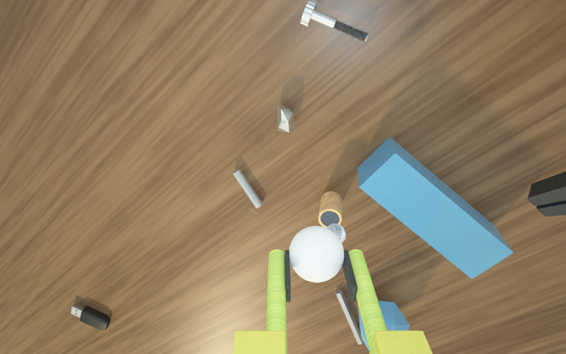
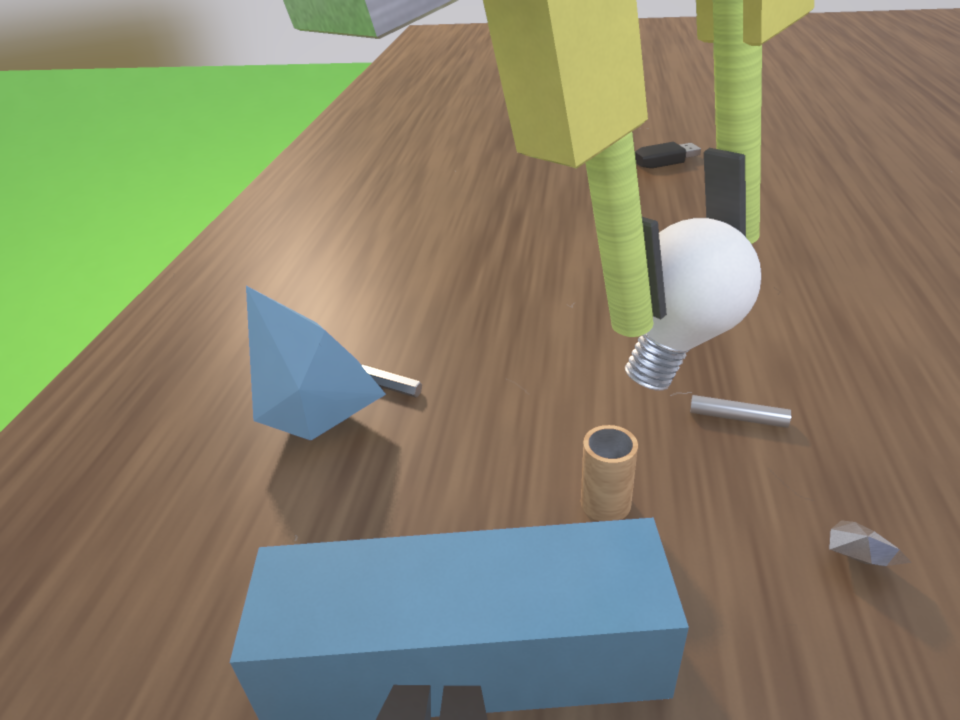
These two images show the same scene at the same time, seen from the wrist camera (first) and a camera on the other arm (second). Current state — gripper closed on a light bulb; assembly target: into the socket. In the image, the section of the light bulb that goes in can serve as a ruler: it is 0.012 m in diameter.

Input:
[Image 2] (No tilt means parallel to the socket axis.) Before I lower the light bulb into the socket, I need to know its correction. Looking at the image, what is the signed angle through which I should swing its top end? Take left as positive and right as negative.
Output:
18°
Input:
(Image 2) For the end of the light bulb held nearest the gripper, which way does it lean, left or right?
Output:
right
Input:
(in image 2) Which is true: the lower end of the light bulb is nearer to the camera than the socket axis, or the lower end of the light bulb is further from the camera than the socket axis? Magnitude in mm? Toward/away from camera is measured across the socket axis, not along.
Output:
nearer, 11.3 mm
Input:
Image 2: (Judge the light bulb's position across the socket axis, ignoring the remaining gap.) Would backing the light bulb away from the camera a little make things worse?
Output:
No
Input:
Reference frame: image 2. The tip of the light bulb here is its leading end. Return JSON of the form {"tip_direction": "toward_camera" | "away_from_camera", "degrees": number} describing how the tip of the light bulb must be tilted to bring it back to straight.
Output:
{"tip_direction": "away_from_camera", "degrees": 11}
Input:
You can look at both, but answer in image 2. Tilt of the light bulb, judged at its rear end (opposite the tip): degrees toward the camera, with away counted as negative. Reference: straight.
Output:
-11°
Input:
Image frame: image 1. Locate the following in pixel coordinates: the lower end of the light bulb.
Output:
(336, 232)
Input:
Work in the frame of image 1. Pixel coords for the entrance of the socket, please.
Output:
(329, 219)
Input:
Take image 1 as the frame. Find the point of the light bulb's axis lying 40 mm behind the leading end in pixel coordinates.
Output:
(305, 264)
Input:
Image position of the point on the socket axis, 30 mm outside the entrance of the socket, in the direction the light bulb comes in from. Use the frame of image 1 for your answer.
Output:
(327, 245)
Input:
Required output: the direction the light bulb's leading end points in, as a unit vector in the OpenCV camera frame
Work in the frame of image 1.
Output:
[0.50, -0.23, 0.83]
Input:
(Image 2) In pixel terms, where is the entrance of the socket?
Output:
(610, 443)
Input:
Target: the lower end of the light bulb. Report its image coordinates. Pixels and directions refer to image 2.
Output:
(646, 377)
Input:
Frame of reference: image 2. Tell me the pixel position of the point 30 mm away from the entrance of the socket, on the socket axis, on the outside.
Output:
(617, 361)
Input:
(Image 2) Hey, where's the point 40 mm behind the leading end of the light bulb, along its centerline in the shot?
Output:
(721, 229)
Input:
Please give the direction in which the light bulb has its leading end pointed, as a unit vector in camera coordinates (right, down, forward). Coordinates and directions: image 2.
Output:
[-0.30, 0.82, 0.48]
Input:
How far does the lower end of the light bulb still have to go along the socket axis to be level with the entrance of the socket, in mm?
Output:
34.4 mm
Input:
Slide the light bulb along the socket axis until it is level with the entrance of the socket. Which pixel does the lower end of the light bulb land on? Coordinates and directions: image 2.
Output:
(635, 474)
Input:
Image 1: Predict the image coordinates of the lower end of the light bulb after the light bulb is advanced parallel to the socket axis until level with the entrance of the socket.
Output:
(337, 203)
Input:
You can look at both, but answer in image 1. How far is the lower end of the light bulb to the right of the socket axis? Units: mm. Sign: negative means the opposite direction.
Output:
4.5
